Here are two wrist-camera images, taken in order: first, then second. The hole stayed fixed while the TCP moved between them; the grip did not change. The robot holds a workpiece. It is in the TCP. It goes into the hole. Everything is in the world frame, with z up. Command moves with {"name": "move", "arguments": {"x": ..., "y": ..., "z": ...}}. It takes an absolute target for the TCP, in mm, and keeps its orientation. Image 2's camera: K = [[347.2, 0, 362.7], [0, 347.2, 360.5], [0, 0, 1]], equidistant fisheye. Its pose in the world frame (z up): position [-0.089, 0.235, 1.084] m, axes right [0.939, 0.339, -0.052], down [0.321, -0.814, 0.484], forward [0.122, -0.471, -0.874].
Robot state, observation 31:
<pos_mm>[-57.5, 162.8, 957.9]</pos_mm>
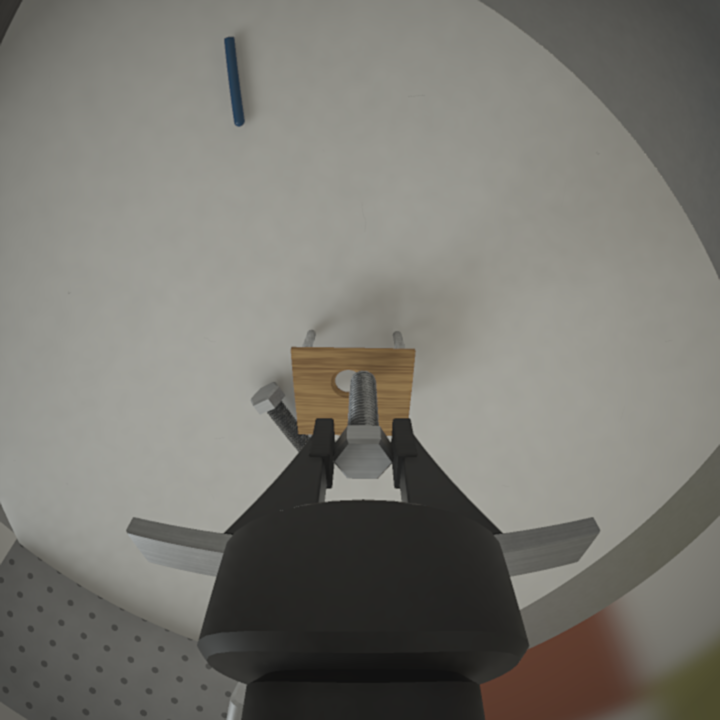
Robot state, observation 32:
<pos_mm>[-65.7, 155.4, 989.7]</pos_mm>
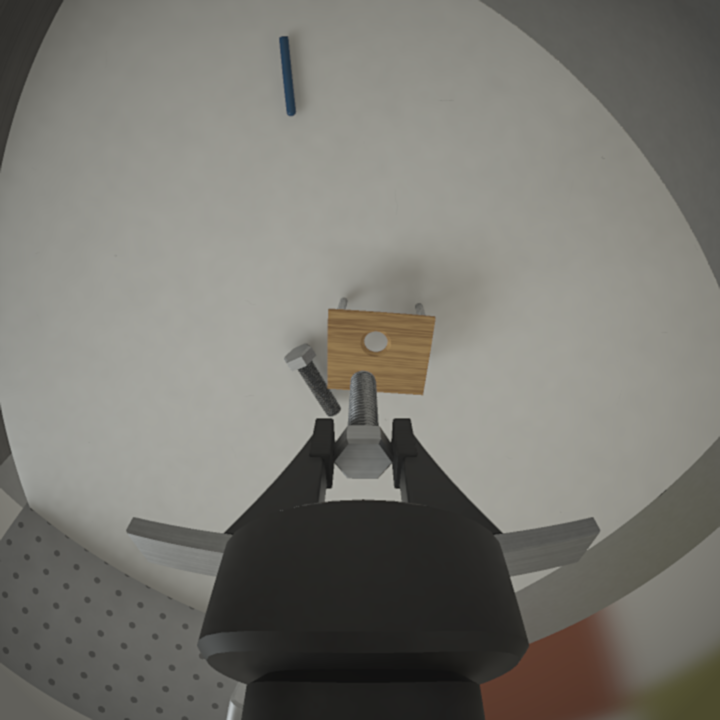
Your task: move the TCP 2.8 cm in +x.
{"name": "move", "arguments": {"x": -37.7, "y": 155.4, "z": 989.7}}
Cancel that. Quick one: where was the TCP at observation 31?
[-57.5, 162.8, 957.9]
